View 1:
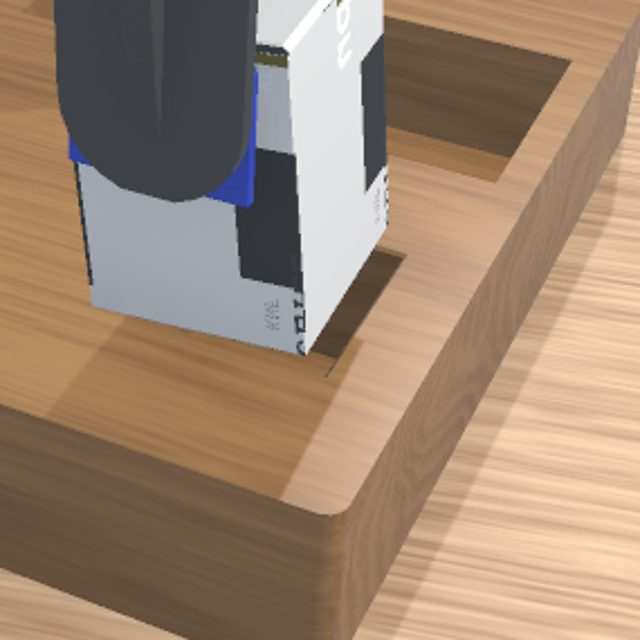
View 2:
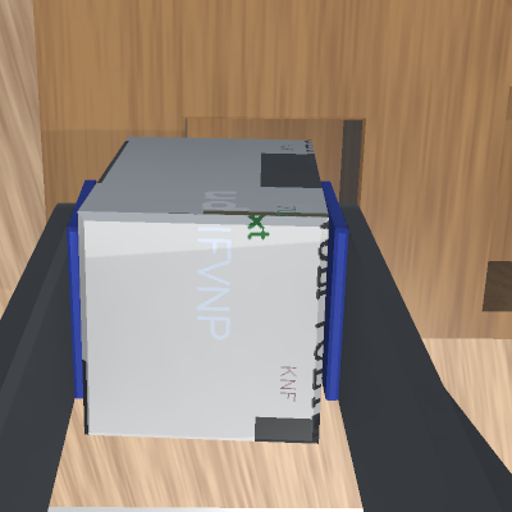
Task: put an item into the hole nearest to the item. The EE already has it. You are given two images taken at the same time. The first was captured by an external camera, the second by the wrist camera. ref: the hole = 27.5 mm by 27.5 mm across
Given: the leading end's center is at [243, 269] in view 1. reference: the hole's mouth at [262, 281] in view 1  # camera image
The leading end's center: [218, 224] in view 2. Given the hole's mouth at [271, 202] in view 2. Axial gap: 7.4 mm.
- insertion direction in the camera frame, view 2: [0.00, -0.36, 0.93]

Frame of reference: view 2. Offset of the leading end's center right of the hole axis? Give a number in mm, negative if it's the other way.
-8
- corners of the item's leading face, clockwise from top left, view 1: [192, 193], [380, 231], [301, 355], [102, 309]
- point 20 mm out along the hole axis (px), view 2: [280, 255]
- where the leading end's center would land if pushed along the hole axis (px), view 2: [218, 206]

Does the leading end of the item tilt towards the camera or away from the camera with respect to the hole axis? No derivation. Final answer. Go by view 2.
away

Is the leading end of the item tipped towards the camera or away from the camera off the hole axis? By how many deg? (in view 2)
away, 6 deg

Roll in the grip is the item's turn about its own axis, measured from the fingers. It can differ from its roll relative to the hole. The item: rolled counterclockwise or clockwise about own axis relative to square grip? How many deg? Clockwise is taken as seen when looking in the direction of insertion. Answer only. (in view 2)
0 deg
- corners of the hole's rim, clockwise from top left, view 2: [184, 119], [363, 120], [352, 280], [185, 279]
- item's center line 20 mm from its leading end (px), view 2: [211, 269]

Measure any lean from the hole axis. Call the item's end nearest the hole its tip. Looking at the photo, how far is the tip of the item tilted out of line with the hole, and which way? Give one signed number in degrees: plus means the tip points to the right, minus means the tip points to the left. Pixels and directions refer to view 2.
3°
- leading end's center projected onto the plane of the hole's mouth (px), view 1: [240, 318]
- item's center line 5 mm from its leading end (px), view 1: [240, 235]
